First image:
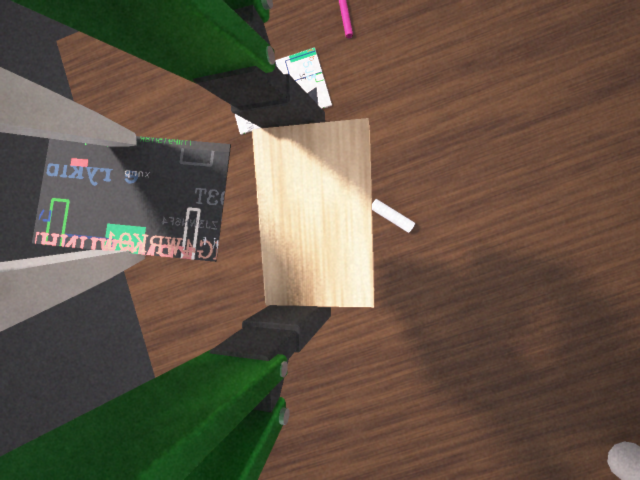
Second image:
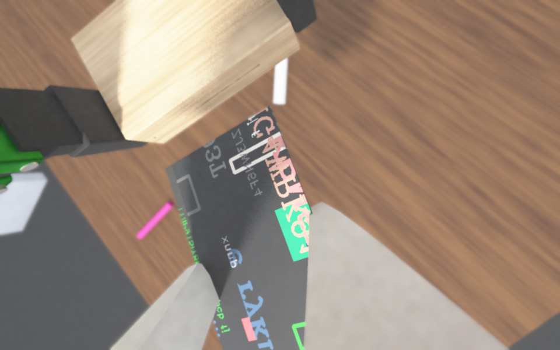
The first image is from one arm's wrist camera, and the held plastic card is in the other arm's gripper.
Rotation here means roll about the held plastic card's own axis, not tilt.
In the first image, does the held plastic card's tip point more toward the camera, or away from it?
Toward
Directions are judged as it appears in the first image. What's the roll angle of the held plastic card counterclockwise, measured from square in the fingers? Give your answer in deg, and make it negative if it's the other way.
-13
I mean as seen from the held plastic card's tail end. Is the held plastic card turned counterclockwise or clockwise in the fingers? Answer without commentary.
Counterclockwise
